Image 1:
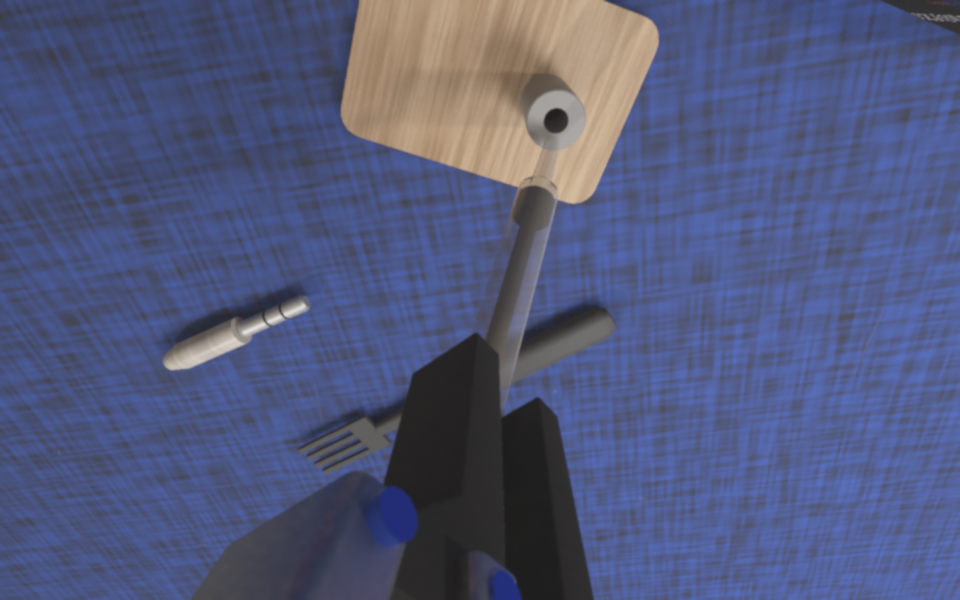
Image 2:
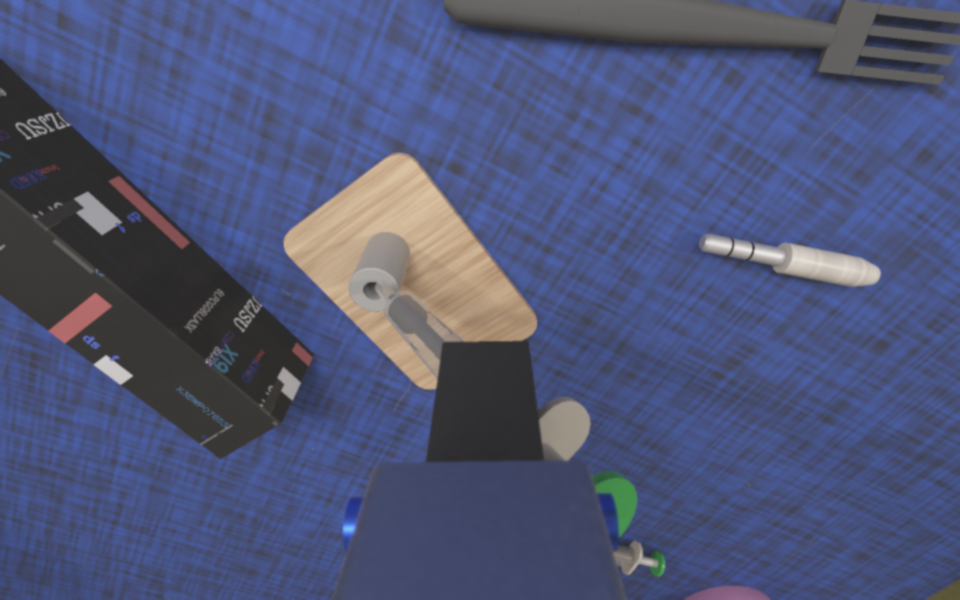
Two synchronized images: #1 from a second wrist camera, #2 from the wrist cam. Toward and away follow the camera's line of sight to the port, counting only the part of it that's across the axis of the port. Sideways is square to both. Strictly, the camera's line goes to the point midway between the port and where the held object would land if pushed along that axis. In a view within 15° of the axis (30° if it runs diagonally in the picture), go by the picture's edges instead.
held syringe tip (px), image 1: (553,141)
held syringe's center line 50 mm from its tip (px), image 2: (443,351)
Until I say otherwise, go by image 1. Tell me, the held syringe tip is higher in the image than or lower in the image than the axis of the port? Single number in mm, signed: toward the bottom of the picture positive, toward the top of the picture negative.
+4.5
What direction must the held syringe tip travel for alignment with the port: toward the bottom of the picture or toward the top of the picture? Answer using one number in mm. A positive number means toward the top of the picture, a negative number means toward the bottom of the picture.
+4.5
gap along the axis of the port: 3.0 mm
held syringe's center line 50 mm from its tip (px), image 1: (509,292)
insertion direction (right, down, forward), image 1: [0.00, -0.50, 0.86]
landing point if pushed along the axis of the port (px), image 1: (551,138)
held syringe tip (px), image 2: (381,287)
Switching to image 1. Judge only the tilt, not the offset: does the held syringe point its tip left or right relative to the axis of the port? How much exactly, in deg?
right, 15°
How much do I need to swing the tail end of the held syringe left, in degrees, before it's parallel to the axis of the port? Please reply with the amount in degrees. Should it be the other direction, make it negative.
-15
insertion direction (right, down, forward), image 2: [0.00, -0.50, 0.86]
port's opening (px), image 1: (556,121)
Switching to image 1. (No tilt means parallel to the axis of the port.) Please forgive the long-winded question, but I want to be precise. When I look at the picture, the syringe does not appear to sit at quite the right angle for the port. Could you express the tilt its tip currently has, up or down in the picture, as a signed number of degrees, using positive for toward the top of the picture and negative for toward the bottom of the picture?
+24°
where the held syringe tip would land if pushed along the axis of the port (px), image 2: (383,282)
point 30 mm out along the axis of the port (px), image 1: (572,151)
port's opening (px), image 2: (373,290)
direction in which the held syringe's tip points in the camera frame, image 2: [-0.44, -0.30, 0.85]
